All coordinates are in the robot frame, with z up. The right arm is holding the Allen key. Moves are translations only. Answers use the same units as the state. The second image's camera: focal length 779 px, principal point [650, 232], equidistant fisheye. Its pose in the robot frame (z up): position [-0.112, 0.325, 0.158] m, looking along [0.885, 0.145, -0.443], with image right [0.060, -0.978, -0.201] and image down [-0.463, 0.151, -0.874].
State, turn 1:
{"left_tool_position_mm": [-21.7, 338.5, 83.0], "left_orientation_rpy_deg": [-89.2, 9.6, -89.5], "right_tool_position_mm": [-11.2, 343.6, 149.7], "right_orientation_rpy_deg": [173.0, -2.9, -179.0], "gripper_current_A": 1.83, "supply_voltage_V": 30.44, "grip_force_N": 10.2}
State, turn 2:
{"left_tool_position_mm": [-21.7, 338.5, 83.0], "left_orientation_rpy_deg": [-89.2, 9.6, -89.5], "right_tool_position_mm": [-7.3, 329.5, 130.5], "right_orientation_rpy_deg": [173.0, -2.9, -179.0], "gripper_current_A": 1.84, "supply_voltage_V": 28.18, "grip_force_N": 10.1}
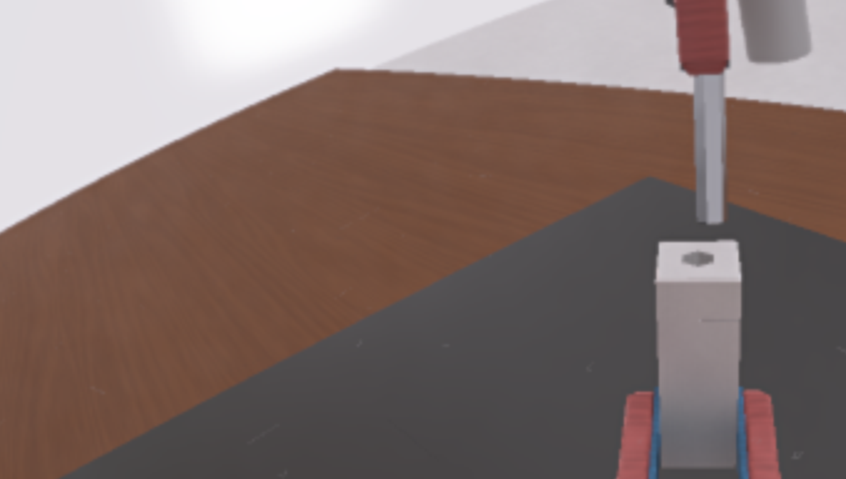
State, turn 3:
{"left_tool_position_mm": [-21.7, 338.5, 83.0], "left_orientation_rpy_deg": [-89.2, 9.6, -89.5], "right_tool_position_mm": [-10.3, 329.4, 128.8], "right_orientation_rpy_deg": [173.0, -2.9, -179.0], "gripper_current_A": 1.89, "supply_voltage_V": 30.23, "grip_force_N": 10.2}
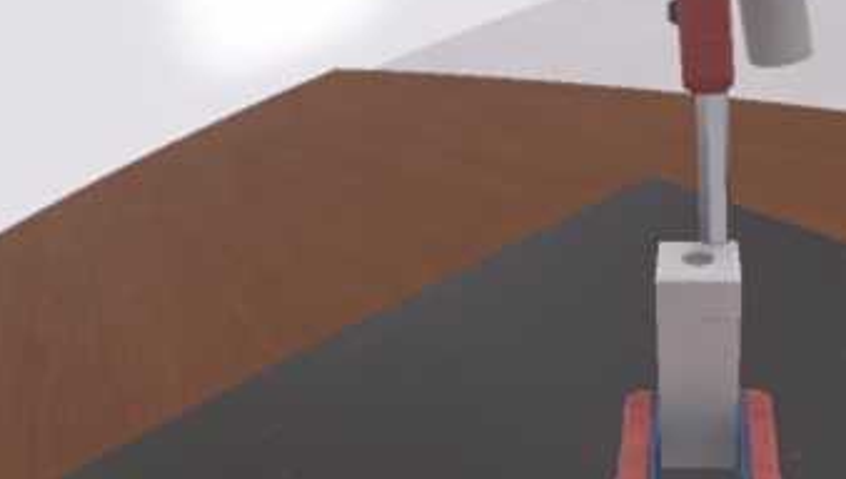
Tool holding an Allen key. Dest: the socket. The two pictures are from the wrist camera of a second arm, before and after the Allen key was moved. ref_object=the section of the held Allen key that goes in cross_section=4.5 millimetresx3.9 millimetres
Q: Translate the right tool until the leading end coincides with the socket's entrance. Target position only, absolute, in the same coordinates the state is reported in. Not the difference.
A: [-14.0, 331.9, 128.8]

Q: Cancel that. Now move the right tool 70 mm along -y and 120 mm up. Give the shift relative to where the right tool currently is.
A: [0.0, -70.0, 120.0]
